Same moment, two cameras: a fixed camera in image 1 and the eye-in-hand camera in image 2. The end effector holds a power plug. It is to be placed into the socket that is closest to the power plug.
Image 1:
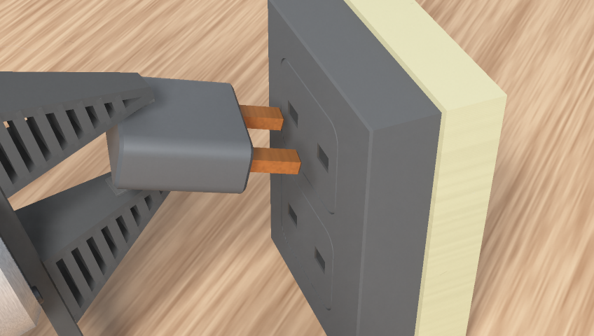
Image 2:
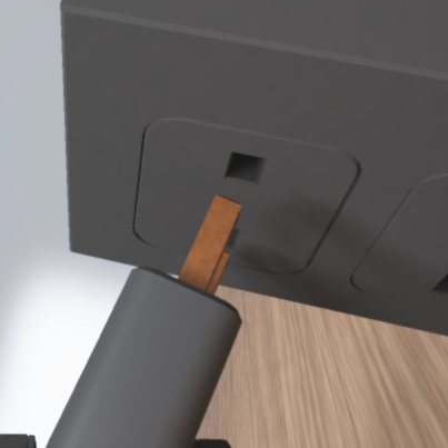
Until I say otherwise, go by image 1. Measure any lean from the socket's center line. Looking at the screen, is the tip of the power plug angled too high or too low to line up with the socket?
Too low
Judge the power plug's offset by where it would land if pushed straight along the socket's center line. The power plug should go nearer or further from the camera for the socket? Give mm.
Further, 2 mm.
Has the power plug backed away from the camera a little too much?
No
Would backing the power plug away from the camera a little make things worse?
No
